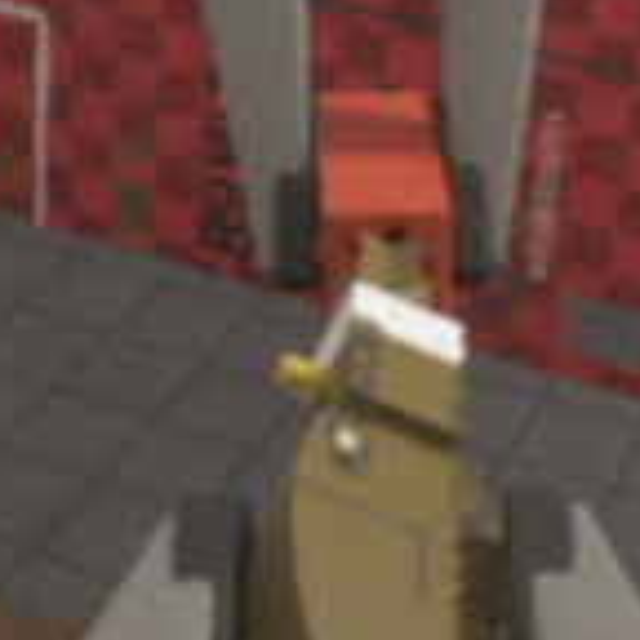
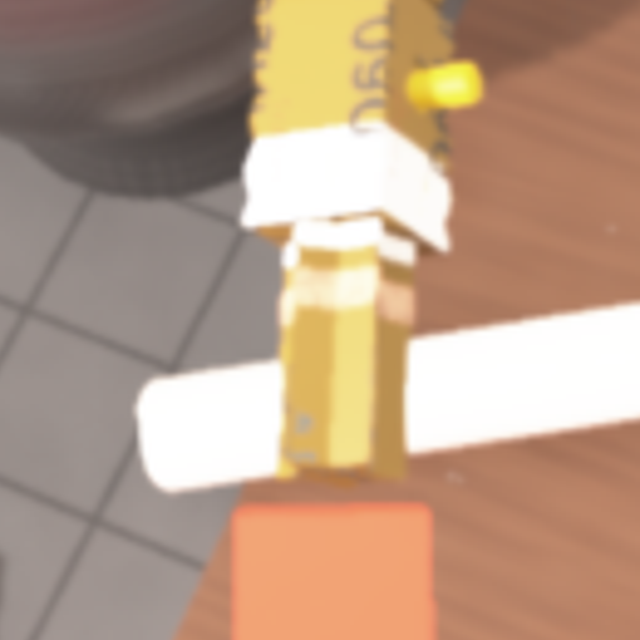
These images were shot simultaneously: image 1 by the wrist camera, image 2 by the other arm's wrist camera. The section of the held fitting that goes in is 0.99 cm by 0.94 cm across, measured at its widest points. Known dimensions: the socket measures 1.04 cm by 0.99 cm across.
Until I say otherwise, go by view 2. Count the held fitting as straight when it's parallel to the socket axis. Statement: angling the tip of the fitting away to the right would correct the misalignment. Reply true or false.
true

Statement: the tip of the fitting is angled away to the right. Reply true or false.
false

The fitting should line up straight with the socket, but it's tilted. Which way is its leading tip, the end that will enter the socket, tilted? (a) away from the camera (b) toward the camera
b

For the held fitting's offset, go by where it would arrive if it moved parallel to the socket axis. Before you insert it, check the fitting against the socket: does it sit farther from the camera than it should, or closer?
Closer
